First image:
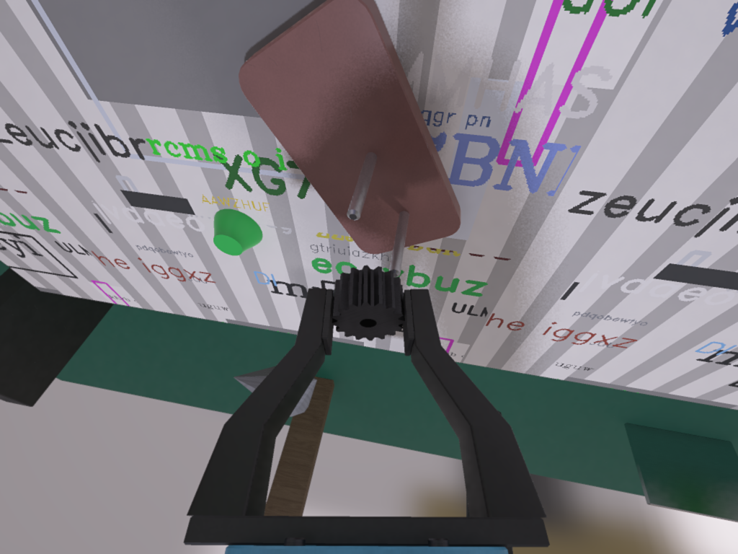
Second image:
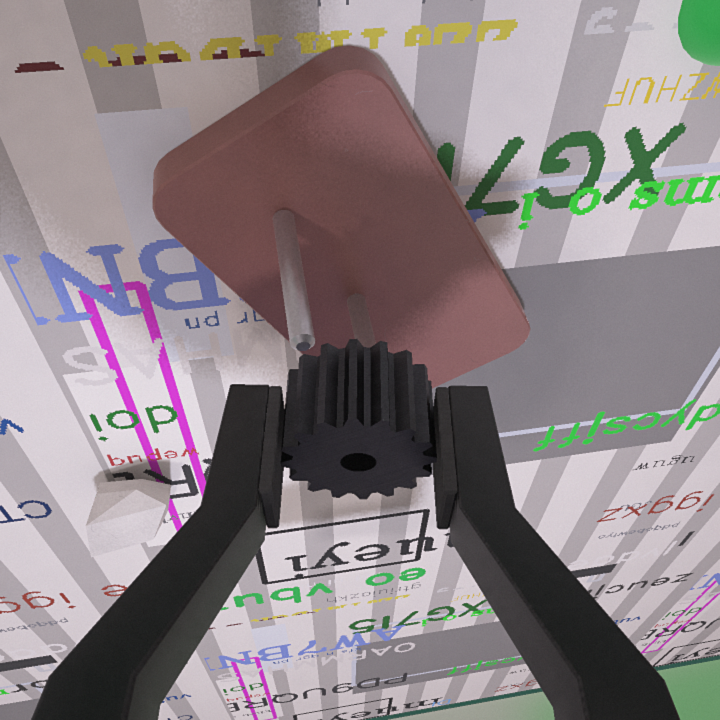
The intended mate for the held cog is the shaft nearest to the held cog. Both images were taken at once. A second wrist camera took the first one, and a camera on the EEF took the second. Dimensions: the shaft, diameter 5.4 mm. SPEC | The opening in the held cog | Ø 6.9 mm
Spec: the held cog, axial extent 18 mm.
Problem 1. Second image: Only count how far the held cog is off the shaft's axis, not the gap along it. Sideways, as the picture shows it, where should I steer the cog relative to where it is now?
Further left
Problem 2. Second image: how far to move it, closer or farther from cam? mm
closer, 3.0 mm
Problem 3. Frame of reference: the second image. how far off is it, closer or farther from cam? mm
farther, 3.0 mm
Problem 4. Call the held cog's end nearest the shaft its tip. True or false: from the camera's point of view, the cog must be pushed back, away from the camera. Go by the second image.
False
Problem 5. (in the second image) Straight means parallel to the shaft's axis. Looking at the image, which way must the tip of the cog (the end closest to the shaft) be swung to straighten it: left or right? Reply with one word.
left
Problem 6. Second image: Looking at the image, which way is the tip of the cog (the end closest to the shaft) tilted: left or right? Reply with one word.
right
